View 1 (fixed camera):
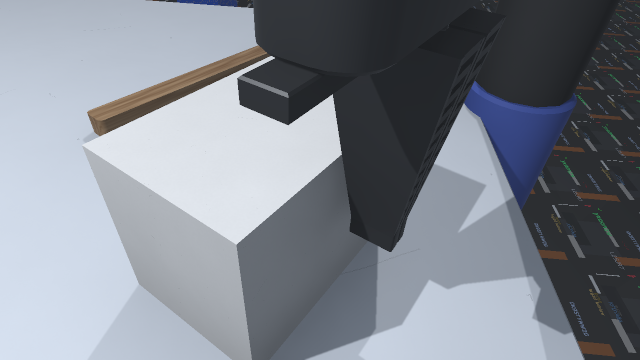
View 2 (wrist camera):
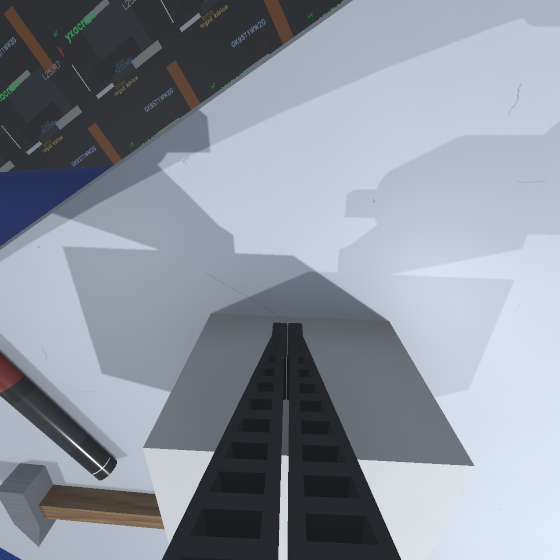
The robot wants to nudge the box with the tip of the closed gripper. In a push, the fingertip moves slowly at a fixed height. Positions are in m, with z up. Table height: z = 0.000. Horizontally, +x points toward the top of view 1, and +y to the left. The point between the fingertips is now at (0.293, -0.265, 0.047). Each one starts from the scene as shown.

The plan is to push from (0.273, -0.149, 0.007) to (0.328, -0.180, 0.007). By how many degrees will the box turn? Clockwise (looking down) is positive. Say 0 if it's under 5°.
22

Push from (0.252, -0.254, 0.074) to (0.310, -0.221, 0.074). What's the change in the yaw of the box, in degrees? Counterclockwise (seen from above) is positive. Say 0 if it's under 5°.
0

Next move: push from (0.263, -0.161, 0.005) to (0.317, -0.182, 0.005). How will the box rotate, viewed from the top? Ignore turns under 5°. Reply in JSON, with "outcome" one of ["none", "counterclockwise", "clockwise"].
{"outcome": "clockwise"}

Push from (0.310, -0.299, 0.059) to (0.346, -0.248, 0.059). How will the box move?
It slides, and turns counterclockwise by about 25° (seen from above).

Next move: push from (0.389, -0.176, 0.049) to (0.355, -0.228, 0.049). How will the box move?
It slides, and turns clockwise by about 25° (seen from above).

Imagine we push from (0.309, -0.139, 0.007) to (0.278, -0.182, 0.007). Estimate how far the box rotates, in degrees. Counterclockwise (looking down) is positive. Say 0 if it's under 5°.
35

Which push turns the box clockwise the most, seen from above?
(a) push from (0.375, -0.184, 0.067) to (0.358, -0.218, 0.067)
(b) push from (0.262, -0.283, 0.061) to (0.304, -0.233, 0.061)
(a)
